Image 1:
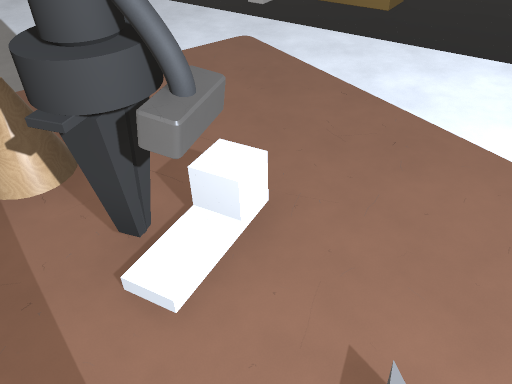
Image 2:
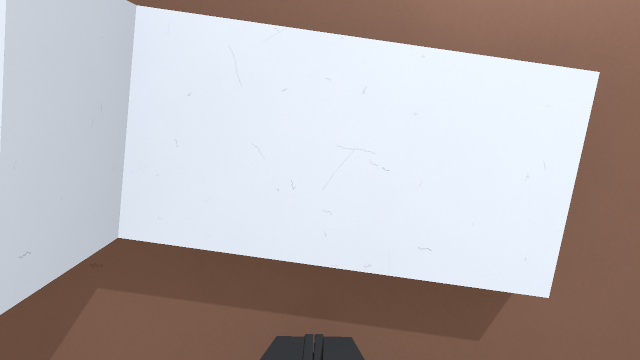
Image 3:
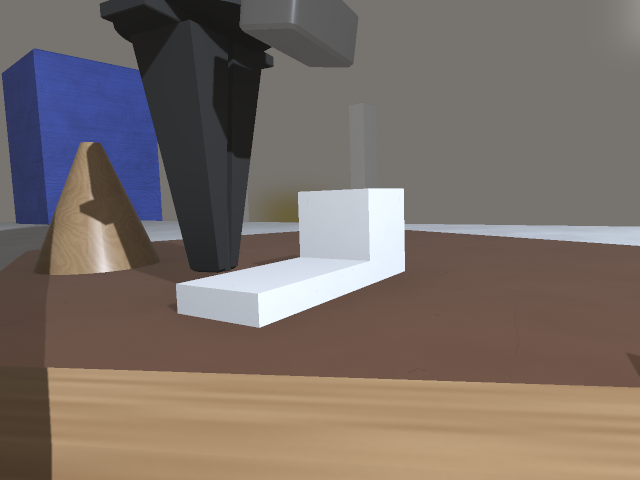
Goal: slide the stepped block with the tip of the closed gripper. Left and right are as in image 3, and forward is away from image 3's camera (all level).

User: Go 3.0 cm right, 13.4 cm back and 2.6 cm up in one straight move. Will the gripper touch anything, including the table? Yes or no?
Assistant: No
